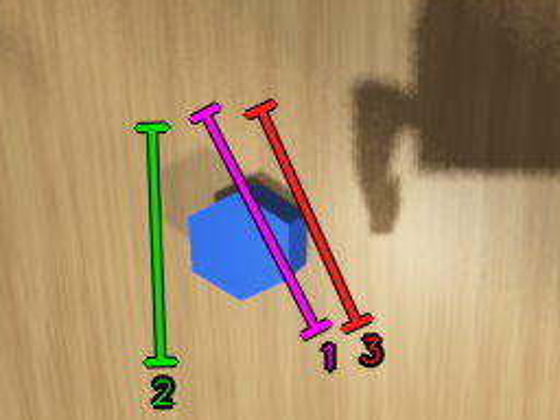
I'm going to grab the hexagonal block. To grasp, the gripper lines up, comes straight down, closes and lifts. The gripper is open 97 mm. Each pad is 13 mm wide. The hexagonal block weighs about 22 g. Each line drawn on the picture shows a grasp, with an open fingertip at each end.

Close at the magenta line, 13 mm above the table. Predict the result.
It's held firmly, and lifts cleanly.
